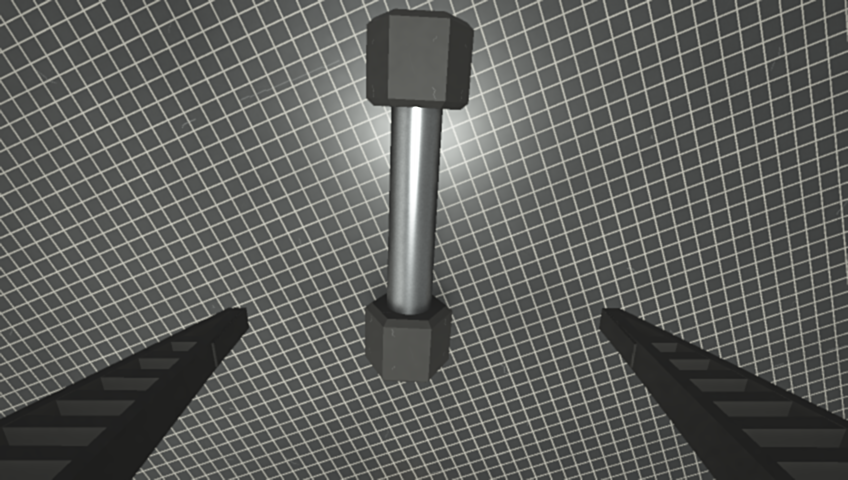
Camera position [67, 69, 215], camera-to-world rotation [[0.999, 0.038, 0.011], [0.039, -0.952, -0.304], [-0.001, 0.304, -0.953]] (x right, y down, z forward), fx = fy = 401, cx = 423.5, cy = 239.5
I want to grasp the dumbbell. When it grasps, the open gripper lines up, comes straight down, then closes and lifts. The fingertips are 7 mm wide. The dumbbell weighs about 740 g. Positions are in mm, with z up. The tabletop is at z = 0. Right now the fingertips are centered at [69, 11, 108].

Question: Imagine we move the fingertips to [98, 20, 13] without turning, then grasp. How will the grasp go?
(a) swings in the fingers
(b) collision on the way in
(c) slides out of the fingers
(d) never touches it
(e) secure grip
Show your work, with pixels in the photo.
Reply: Open fingertips: [379, 213] and [581, 213]
Their height above the table: 13 mm
Way in: clear.
The fingers overlap it by 20 mm from their tips.
Width at the pads: 24 mm
Once gripped, the pads press on it head-on.
Weight: about 740 g
Center of mass: [412, 213], 3 mm horizontally from the middle of where it's gripped
The pads can hold that.
Answer: e
